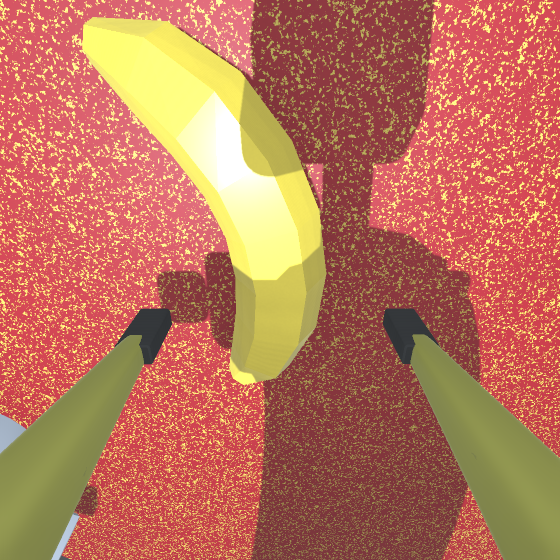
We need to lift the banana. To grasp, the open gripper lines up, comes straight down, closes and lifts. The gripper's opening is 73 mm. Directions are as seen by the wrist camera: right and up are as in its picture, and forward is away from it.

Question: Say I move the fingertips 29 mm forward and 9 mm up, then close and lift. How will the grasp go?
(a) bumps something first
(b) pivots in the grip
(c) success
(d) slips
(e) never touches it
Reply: c

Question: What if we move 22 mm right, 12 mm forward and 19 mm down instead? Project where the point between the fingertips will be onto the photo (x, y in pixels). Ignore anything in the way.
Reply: (336, 363)
